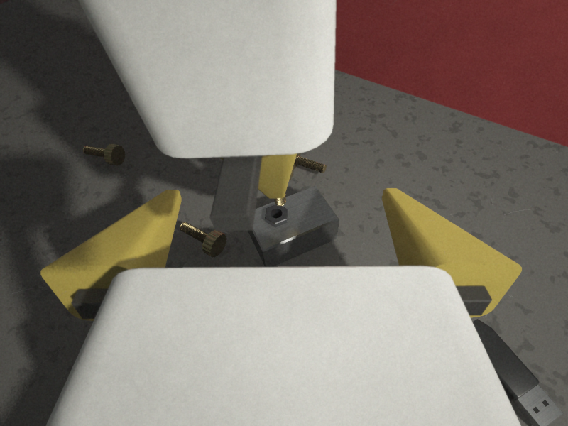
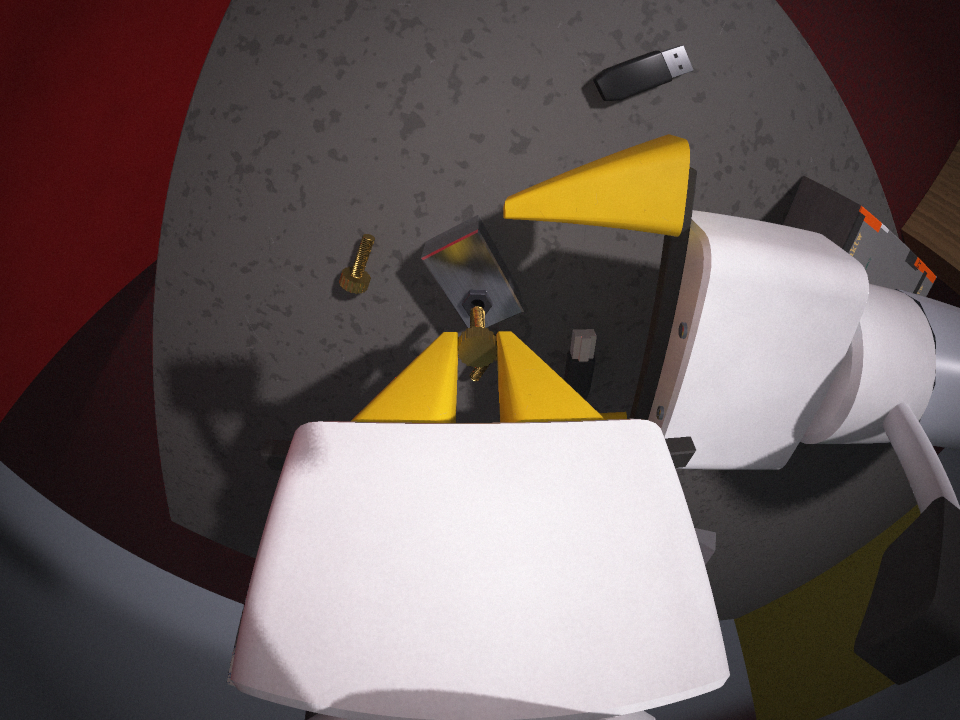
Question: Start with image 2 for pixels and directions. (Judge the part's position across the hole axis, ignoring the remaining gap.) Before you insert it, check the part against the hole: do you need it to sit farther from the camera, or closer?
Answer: Farther
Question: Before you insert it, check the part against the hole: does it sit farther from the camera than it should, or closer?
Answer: Closer
